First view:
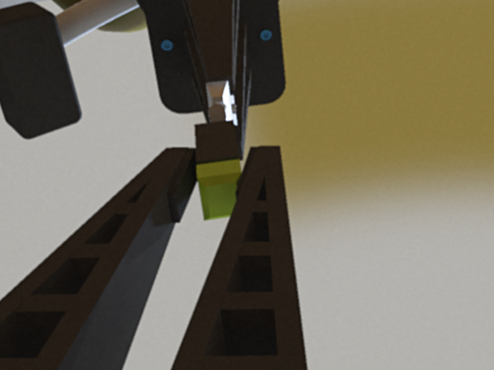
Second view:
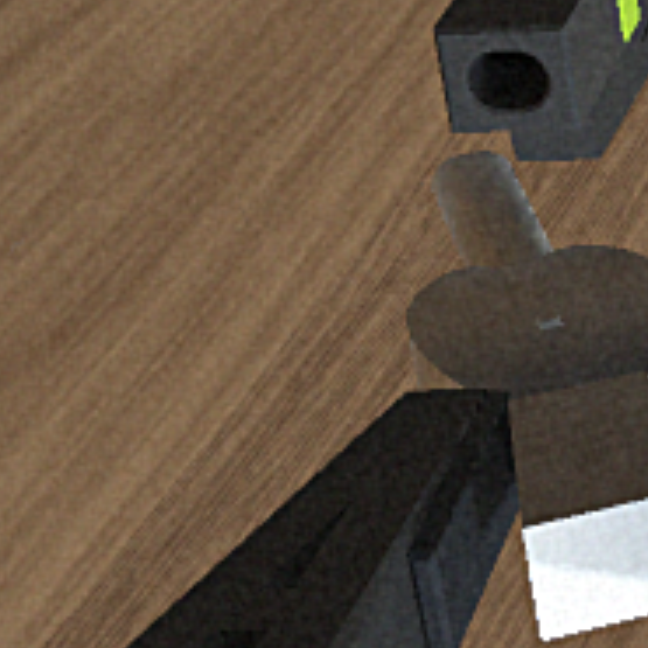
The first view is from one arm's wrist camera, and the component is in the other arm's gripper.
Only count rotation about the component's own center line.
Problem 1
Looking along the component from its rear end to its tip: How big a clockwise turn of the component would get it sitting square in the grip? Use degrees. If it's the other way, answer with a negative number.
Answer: 0
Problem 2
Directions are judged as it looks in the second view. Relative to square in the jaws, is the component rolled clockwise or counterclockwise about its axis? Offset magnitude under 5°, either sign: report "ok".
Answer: ok
